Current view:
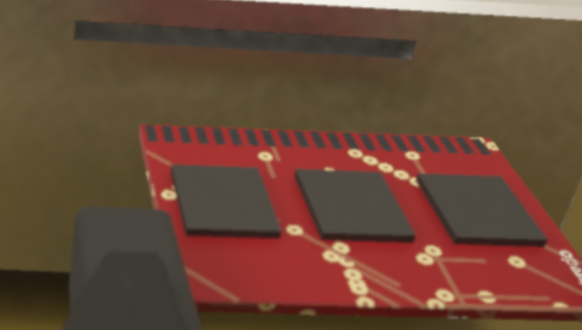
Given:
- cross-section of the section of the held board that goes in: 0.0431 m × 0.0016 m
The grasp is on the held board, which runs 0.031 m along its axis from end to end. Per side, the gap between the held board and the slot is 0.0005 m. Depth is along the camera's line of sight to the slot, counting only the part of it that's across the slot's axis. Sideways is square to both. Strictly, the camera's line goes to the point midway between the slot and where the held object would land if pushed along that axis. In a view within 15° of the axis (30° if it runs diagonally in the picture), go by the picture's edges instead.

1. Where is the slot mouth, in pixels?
(246, 40)
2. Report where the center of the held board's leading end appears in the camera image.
(315, 136)
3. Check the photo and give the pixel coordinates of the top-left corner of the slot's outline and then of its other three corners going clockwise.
(75, 20), (416, 40), (411, 58), (73, 39)
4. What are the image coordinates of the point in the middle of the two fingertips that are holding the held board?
(377, 263)
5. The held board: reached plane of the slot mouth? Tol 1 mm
No
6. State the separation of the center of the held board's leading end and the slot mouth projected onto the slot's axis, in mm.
12.4
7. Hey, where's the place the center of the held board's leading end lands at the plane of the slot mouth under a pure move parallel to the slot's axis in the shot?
(291, 89)
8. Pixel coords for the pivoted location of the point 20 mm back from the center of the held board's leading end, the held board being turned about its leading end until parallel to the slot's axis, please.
(365, 231)
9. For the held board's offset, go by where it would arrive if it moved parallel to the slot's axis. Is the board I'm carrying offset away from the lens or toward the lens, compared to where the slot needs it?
It's offset away from the lens.
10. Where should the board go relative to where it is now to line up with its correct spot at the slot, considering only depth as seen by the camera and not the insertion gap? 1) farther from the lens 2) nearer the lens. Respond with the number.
2
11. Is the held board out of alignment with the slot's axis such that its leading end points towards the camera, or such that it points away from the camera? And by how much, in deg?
3° towards
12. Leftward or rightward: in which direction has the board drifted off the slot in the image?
Rightward
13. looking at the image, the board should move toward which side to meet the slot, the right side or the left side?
the left side
